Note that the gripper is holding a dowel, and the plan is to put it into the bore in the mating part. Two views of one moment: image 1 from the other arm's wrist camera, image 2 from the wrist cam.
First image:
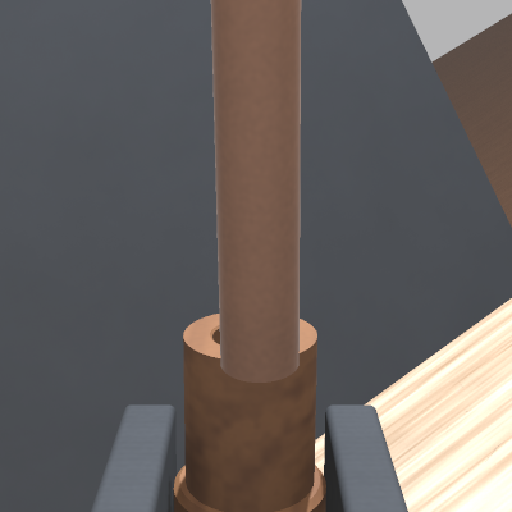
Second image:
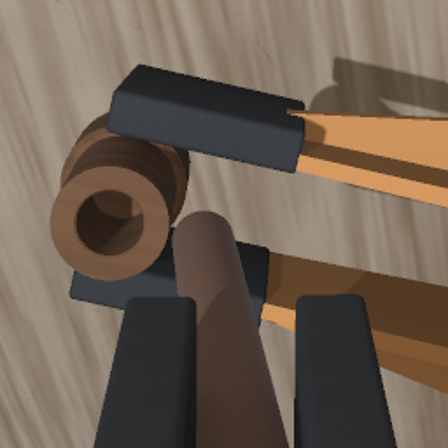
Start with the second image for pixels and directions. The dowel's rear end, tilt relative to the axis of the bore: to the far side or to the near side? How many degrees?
1 degree to the far side

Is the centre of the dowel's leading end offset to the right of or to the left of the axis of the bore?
Right

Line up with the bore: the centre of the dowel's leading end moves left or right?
Left

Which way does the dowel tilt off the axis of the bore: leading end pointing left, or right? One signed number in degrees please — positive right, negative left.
-6

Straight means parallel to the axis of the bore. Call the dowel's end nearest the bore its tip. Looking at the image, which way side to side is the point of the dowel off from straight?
Left
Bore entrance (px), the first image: (250, 334)
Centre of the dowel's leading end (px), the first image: (259, 362)
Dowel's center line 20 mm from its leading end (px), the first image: (257, 182)
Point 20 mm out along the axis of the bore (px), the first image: (251, 170)
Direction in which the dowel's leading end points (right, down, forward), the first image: [0.00, 0.94, 0.34]
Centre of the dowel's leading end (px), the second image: (203, 239)
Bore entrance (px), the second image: (109, 223)
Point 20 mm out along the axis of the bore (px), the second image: (92, 271)
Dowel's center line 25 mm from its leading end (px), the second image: (216, 312)
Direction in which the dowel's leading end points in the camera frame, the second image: [-0.17, -0.17, 0.97]
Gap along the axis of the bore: 2.0 mm
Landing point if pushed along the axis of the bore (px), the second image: (203, 235)
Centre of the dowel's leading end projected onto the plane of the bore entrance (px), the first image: (259, 379)

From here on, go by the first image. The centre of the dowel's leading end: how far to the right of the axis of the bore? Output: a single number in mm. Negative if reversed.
+1.1

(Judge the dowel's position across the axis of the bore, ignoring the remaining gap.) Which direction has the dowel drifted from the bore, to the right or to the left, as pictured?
It has drifted to the right.

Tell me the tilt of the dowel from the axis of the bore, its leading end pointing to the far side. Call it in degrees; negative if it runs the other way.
+6
